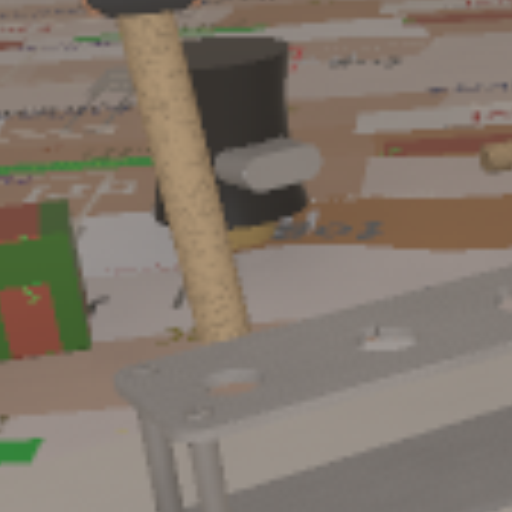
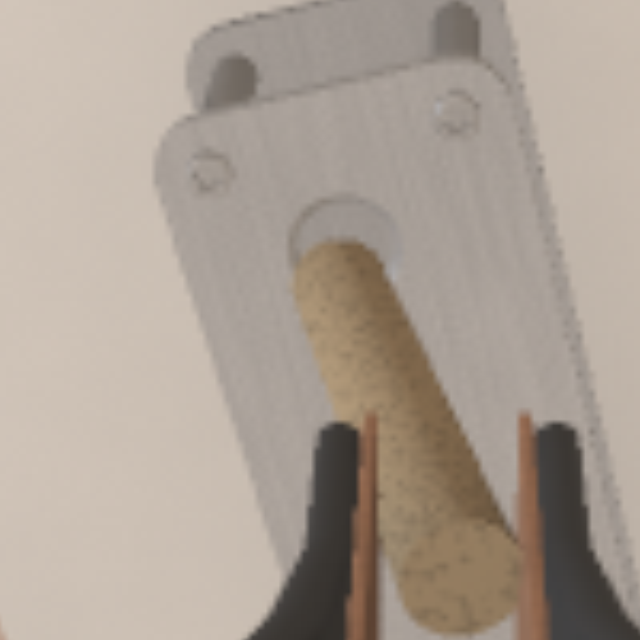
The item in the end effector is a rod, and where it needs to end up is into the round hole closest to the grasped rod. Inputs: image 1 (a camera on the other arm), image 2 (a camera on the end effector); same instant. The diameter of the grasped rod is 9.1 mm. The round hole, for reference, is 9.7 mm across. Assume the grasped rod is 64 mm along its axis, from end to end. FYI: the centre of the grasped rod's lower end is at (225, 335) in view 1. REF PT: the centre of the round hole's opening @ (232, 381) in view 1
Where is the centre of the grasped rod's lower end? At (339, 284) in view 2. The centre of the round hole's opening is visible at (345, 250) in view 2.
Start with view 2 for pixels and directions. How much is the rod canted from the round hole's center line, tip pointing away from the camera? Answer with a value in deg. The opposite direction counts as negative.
+5

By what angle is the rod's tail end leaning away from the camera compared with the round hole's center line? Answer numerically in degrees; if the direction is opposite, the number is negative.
-5

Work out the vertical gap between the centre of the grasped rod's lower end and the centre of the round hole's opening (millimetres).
8.5 mm

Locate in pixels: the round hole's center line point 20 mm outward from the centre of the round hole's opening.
(336, 333)

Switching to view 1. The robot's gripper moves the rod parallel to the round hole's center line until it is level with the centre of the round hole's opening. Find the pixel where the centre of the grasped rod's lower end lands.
(232, 381)

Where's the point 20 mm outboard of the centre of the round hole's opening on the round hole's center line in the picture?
(214, 269)

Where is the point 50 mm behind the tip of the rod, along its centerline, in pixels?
(148, 28)

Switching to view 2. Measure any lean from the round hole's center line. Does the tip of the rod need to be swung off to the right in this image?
Yes.

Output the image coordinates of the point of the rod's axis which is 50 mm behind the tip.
(428, 498)

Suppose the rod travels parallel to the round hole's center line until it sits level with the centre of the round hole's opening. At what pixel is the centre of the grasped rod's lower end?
(342, 250)

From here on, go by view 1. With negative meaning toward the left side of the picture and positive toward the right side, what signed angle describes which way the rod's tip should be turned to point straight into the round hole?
-5°

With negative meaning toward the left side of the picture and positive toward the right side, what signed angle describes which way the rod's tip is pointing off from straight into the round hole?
+5°
